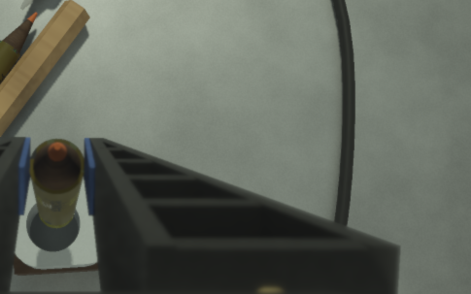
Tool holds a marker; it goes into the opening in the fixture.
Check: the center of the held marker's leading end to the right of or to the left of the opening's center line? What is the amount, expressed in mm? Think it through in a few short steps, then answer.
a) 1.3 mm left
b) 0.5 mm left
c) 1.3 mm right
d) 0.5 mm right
Bottom at (56, 210), opening at (53, 223)
Gap along the axis ≈ 12.5 mm
Pushed straight in, it lands at (56, 213)
Its miss has a component of 3.4 px right
Scale that way ≈ 2.6 px/mm
Offset = 3.4 / 2.6 = 1.3 mm
So: c

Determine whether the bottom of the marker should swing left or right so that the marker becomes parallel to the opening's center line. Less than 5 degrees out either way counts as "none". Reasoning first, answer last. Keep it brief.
Bottom at (56, 210)
50 mm back along its center line: (56, 191)
If it were straight, that would be at (55, 192)
The difference has a component of 1.6 px right
At about 3.33 px/mm, that's 1.6 / 3.33 = 0.5 mm
Its upper end leans asin(0.5 / 50) = 1° that way, so its bottom points left
So: none

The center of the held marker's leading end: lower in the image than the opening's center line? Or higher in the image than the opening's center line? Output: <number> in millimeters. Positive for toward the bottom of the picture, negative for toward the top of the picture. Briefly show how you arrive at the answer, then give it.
Bottom at (56, 210), opening at (53, 223)
Gap along the axis ≈ 12.5 mm
Pushed straight in, it lands at (56, 213)
Its miss has a component of 10.4 px toward the top of the picture
Scale that way ≈ 2.64 px/mm
Offset = 10.4 / 2.64 = 3.9 mm
So: -3.9

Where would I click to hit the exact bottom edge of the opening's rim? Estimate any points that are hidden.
(52, 251)

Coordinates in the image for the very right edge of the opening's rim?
(80, 224)

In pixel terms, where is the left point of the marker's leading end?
(41, 209)

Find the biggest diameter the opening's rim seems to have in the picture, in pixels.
55

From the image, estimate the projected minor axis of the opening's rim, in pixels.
54

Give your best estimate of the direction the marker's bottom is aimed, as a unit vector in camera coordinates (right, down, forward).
[-0.05, 0.31, 0.95]
